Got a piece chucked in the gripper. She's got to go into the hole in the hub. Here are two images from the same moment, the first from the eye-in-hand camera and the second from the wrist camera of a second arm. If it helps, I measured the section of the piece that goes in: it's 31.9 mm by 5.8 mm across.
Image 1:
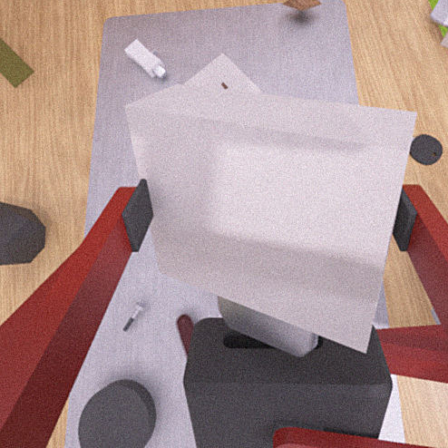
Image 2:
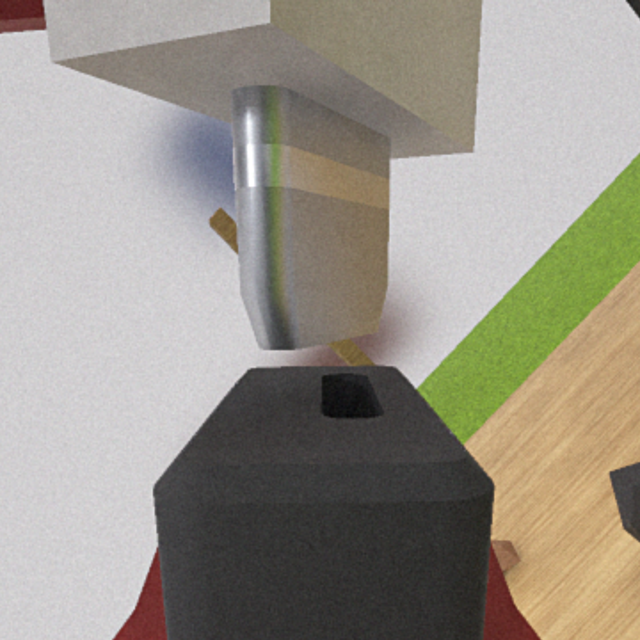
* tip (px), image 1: (265, 335)
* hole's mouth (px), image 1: (272, 339)
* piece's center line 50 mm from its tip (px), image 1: (263, 199)
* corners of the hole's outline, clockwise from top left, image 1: (224, 330), (320, 331), (323, 349), (222, 348)
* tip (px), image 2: (324, 339)
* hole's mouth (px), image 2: (347, 392)
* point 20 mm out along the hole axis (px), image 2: (348, 205)
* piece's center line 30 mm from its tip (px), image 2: (322, 38)
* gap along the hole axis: 0.0059 m
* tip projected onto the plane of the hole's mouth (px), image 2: (325, 389)
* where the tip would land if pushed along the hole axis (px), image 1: (265, 347)

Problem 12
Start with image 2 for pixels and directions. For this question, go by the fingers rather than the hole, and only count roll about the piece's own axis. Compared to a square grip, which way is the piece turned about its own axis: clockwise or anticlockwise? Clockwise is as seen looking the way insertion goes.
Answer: clockwise

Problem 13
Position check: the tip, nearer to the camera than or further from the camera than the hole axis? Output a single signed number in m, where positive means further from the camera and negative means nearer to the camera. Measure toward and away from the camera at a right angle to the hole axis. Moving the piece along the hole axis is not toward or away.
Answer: 0.0021

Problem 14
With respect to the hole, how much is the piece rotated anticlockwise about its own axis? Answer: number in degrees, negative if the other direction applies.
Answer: -25

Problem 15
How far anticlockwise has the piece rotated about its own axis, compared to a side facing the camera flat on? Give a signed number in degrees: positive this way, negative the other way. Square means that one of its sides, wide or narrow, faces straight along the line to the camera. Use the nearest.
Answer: -24

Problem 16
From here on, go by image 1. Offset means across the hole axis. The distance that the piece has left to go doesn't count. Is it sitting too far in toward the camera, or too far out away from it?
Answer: Too far in toward the camera
